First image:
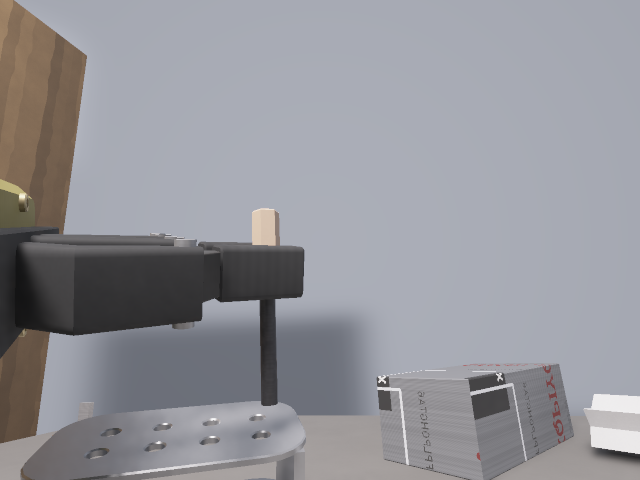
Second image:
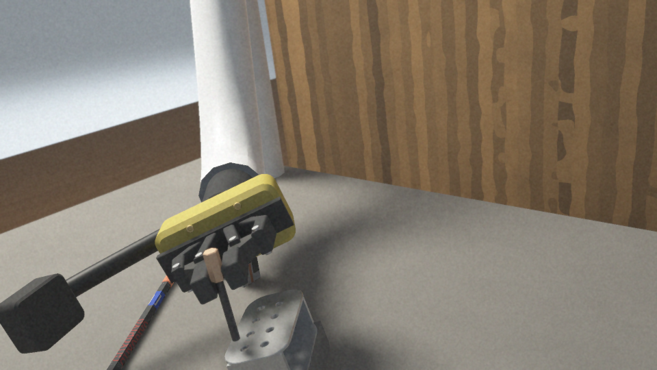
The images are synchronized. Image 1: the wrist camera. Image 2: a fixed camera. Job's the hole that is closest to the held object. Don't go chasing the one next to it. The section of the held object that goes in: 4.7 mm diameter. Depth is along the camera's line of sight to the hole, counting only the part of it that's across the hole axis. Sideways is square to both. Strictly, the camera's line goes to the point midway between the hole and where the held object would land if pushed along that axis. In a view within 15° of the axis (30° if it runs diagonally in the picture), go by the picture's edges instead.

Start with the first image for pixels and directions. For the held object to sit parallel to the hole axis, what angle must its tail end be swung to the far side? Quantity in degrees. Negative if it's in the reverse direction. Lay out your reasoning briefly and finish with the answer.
If it were straight, the held object would be seen about 71° from end-on
It's seen about 78° from end-on
Its tail end leans 78 - 71 = 7° to the far side, so its leading end points to the near side
Final answer: -7
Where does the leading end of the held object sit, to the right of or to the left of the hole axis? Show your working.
Leading end at (269, 403), hole at (260, 434)
Gap along the axis ≈ 8.7 mm
Pushed straight in, it lands at (269, 435)
Its miss has a component of 8.7 px right
Scale that way ≈ 3.56 px/mm
Offset = 8.7 / 3.56 = 2.4 mm
Final answer: Right
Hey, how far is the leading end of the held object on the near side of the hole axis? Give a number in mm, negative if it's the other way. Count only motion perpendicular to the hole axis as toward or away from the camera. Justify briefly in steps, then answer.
The first image: leading end at (269, 403), hole at (260, 434)
The second image: leading end at (236, 339), hole at (244, 348)
Let g be the gap along the axis, d the offset away from the first image's camera, and s the offset to the right in the first image
s ≈ 2.4 mm
In the first image it looks 7.7 mm out along the axis: 0.92 g + 0.39 d = 7.7
In the second image it looks -2.0 mm across the axis (right is positive): 0.82 d - 0.57 s = -2.0
Solving: g = 8.7 mm, d = -0.8 mm
Final answer: 0.8
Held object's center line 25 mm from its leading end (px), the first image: (267, 314)
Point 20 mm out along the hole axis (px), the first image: (261, 363)
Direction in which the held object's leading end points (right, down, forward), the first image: [0.05, 0.98, -0.18]
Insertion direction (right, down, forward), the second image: [0.32, 0.90, 0.31]
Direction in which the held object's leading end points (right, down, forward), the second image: [0.20, 0.93, 0.32]
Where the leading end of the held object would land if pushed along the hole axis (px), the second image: (241, 351)
